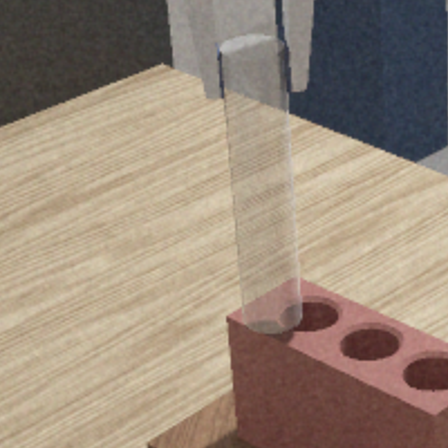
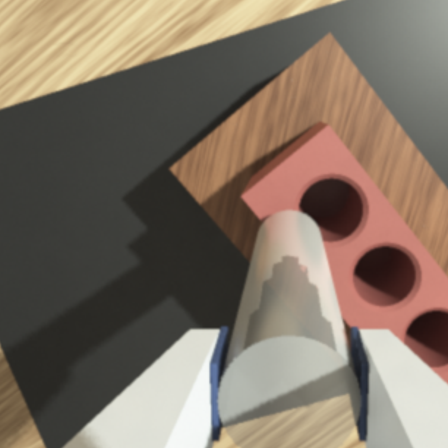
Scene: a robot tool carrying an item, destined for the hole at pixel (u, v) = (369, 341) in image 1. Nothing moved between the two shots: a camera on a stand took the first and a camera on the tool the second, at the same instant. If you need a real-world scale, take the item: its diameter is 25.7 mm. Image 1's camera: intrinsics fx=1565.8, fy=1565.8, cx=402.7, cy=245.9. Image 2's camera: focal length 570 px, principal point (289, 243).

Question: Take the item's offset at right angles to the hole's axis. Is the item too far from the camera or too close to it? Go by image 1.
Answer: Too far from the camera, by 13 mm.
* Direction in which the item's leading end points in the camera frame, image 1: [0.02, 0.87, 0.49]
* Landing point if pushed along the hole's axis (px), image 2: (289, 238)
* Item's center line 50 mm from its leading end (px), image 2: (289, 278)
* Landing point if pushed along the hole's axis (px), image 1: (273, 331)
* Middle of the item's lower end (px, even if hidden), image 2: (289, 241)
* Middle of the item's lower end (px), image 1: (272, 319)
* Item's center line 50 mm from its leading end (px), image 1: (264, 218)
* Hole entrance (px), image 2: (385, 278)
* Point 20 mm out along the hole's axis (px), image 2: (393, 293)

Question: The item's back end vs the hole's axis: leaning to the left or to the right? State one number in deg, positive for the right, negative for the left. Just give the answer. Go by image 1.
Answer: 0.0

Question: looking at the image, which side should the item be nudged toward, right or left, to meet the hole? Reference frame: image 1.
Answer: right

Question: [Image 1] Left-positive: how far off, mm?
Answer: 41 mm

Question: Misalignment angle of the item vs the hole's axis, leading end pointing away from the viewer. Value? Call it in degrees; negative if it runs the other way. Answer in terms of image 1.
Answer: 0.0
